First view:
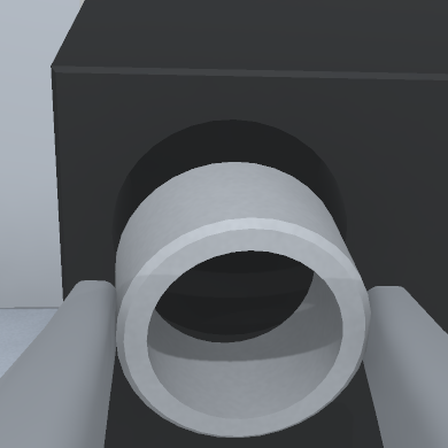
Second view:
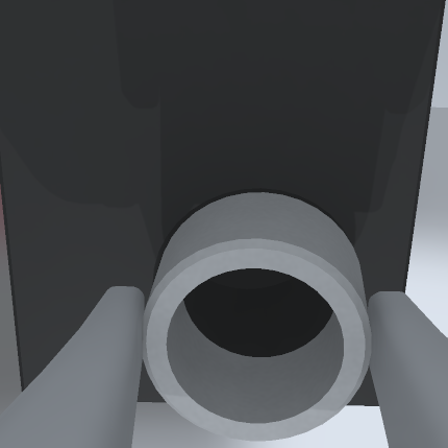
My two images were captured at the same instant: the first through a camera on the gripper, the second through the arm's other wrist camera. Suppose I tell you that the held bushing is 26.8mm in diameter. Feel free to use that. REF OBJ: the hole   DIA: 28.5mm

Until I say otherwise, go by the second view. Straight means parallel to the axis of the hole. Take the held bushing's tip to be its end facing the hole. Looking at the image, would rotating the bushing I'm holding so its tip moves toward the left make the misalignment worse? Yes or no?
No

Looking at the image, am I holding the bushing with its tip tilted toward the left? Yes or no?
No

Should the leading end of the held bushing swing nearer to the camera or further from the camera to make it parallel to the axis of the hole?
Nearer

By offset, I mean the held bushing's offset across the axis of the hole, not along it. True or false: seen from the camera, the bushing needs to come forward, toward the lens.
False

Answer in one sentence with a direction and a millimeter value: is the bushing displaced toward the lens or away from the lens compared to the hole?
It is displaced 2.2 mm toward the lens.
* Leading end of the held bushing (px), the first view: (229, 269)
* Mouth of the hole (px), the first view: (229, 233)
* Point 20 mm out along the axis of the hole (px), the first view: (235, 313)
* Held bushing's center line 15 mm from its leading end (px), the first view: (244, 335)
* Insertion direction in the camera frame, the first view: [0.00, -0.48, 0.88]
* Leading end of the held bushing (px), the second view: (259, 289)
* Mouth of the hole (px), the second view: (256, 286)
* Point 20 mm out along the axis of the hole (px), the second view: (263, 363)
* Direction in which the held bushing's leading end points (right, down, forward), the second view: [0.08, -0.46, 0.89]
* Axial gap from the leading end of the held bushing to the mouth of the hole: 5.3 mm
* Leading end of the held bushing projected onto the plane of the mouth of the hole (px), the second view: (257, 272)
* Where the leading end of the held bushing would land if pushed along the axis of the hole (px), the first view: (227, 250)
